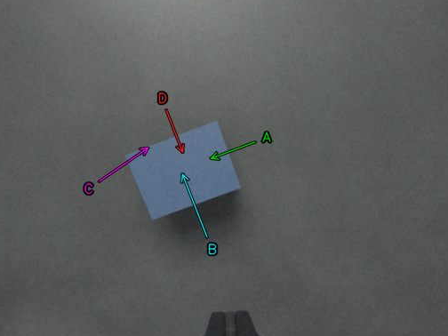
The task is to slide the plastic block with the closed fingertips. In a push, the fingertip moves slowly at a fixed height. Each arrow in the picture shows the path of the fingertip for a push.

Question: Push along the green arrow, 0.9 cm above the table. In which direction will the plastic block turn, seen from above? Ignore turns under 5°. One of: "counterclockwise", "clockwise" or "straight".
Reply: straight

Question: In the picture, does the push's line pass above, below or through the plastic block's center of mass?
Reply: Through it

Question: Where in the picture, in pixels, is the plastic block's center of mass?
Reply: (187, 168)

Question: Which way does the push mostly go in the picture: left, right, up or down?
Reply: left

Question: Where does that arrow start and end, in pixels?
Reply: From (255, 141) to (211, 158)
